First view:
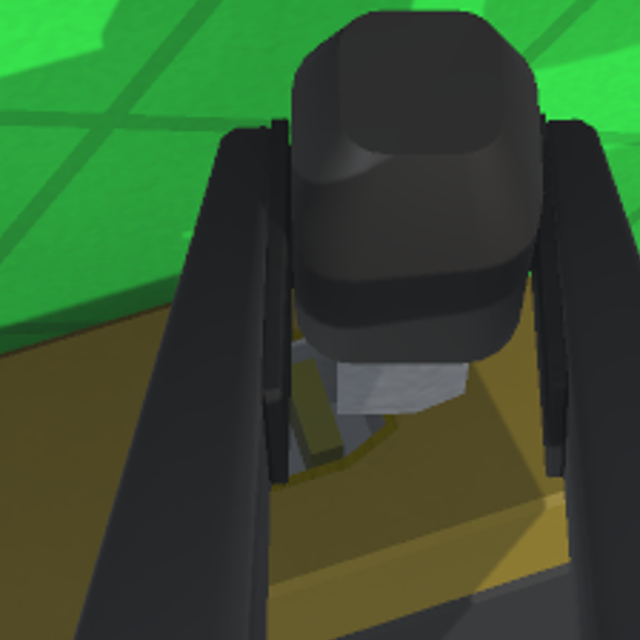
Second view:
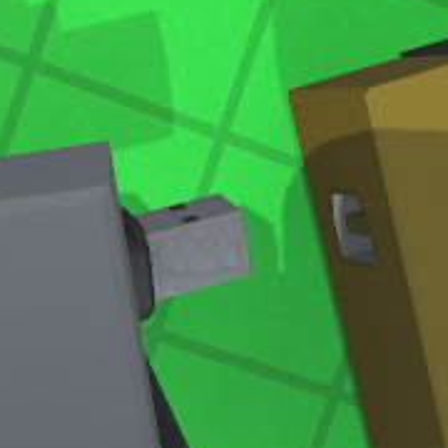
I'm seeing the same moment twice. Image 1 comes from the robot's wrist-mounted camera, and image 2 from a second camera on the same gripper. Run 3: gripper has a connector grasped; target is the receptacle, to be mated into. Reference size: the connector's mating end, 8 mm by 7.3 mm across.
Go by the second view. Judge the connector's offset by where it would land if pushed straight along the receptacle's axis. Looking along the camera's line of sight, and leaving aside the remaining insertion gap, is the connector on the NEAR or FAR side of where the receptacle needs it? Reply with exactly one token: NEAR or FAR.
NEAR
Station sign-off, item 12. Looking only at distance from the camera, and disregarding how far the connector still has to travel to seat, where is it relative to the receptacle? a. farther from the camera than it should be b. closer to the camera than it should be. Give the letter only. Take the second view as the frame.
b
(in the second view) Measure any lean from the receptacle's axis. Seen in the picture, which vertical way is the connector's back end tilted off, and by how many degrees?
Up, 2°
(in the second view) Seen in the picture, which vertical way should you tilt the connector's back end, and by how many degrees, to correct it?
Down, 2°
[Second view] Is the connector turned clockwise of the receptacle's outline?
Yes.
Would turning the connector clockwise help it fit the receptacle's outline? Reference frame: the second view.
No.
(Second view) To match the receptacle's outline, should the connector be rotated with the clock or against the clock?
against
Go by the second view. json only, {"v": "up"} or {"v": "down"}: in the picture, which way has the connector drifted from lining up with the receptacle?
{"v": "up"}
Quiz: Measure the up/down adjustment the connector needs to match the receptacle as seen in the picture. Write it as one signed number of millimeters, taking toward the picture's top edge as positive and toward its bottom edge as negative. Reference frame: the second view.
-3.7 mm
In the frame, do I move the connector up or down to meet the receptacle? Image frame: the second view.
down
